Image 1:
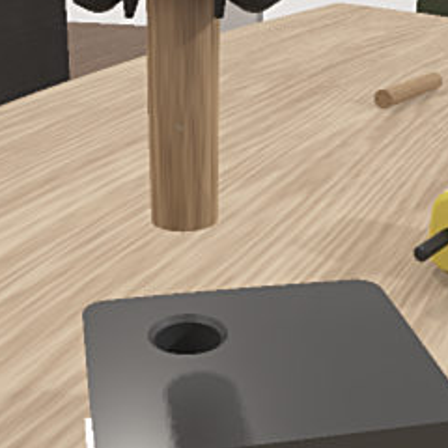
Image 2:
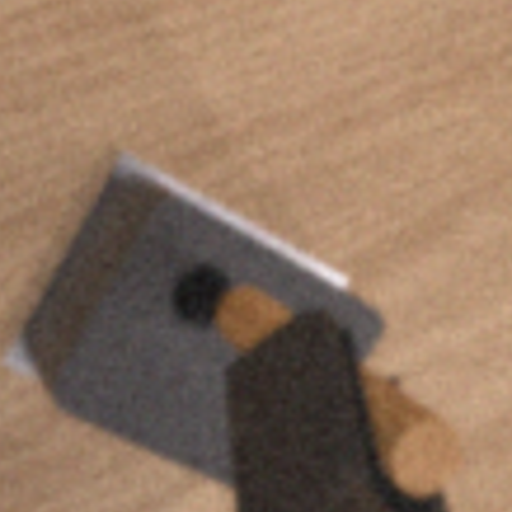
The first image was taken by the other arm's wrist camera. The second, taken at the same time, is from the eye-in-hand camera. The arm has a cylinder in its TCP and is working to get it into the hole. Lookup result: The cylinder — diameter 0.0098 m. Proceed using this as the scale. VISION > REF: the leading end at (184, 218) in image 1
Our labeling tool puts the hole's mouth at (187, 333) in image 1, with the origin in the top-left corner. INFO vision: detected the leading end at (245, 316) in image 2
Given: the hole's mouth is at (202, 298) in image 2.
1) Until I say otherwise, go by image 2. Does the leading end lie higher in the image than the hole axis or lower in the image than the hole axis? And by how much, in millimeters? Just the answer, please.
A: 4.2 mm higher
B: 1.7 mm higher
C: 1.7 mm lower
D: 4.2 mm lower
B
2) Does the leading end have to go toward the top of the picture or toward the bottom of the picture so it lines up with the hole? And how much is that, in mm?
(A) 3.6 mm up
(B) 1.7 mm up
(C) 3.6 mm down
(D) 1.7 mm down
D
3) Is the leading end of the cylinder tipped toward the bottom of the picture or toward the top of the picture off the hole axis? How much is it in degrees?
0 degrees
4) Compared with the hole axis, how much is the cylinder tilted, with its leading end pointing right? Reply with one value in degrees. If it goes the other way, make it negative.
0
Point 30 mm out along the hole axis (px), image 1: (184, 146)
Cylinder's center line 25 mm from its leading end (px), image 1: (183, 49)
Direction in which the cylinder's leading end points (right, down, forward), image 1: [-0.03, 0.81, 0.59]
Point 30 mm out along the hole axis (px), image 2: (263, 347)
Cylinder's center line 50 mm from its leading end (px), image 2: (376, 418)
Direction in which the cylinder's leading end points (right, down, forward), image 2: [-0.39, -0.27, 0.88]
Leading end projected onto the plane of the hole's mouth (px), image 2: (209, 287)
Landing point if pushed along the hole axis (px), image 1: (186, 326)
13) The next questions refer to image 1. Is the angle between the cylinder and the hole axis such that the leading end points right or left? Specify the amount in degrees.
0 degrees
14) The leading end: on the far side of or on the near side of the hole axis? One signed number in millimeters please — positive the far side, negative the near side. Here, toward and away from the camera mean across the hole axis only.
2.1
